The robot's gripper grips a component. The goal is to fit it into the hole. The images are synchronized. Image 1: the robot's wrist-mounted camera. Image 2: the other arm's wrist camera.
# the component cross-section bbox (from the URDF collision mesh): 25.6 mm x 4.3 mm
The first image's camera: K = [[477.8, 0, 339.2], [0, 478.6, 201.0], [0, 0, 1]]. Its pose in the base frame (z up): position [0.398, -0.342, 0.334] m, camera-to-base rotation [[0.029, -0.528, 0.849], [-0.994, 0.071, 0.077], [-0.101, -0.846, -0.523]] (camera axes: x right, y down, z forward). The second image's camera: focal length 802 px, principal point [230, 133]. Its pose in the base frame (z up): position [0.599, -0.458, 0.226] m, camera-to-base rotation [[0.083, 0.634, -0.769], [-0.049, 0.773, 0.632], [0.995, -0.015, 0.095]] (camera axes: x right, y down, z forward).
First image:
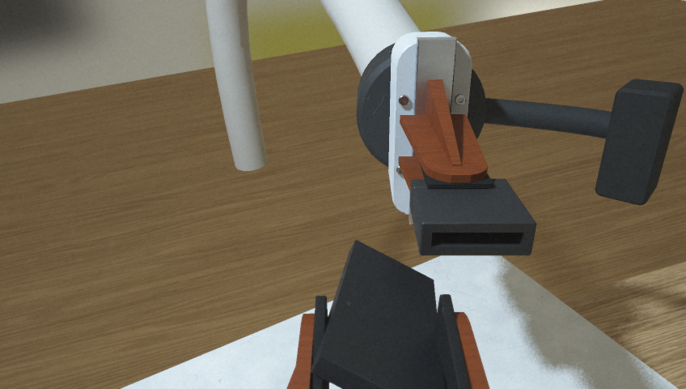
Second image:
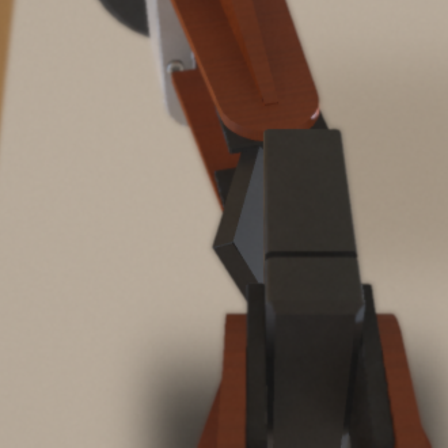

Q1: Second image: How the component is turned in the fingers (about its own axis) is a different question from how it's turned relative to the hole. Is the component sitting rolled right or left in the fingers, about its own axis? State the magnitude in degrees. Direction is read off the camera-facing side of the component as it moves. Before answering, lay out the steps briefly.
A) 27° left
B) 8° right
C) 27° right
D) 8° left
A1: Across its leading end, its midline runs from [244, 299] to [265, 294]
Square in the fingers, that would run from [242, 295] to [266, 298]
So it's rolled about 27° left
=> A
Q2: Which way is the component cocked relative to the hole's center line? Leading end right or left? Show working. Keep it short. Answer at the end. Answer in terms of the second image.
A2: Leading end at [254, 297]
10 mm back along its center line: [263, 259]
If it were straight, that would be at [254, 255]
The difference has a component of 8.4 px right
At about 5.28 px/mm, that's 8.4 / 5.28 = 1.6 mm
Its back end leans asin(1.6 / 10) = 9° that way, so its leading end points left
=> left
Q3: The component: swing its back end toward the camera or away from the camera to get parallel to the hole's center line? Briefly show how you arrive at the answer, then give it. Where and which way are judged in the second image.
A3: Leading end at [254, 297]
10 mm back along its center line: [263, 259]
If it were straight, that would be at [254, 255]
The difference has a component of 3.8 px away from the camera
At about 3.58 px/mm, that's 3.8 / 3.58 = 1.1 mm
Its back end leans asin(1.1 / 10) = 6° that way, so its leading end points toward the camera
=> toward
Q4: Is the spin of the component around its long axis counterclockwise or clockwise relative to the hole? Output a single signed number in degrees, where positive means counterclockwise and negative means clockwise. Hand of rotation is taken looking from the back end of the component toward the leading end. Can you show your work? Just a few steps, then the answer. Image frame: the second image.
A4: Across its leading end, its midline runs from [244, 299] to [265, 294]
Matched to the hole, that would run from [242, 295] to [266, 298]
So it's rolled about 27° clockwise
=> -27
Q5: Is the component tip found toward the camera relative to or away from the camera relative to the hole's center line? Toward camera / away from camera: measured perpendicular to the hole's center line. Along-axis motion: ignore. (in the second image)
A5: away
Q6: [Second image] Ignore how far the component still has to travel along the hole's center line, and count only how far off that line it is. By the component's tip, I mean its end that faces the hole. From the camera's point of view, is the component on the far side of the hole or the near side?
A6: The far side
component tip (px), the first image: [391, 265]
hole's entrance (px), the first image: [477, 239]
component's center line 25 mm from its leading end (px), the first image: [387, 307]
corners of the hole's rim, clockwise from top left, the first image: [432, 232], [524, 232], [521, 247], [431, 247]
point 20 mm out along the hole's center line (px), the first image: [494, 280]
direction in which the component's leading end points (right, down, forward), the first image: [0.14, -0.28, 0.95]
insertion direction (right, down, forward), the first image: [0.04, -0.44, 0.90]
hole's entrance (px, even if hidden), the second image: [299, 207]
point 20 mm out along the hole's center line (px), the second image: [294, 128]
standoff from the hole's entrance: 2.4 mm
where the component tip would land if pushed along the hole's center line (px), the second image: [254, 307]
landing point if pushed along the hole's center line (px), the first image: [390, 260]
